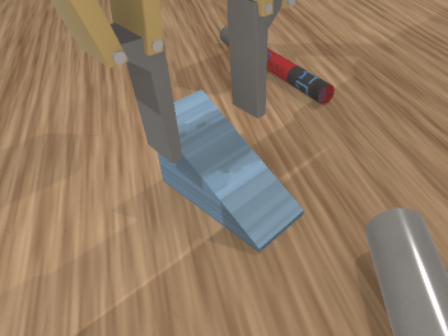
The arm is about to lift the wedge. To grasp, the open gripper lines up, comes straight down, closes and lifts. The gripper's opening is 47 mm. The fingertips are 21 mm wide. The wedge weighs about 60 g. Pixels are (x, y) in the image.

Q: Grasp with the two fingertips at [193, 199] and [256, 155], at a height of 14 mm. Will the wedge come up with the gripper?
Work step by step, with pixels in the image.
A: Way in: clear.
The fingers overlap it by 18 mm from their tips.
Width at the pads: 34 mm
Once gripped, the pads press on it head-on.
Weight: about 60 g
Center of mass: [214, 166], 9 mm horizontally from the middle of where it's gripped
The pads can hold that.
Answer: Yes.
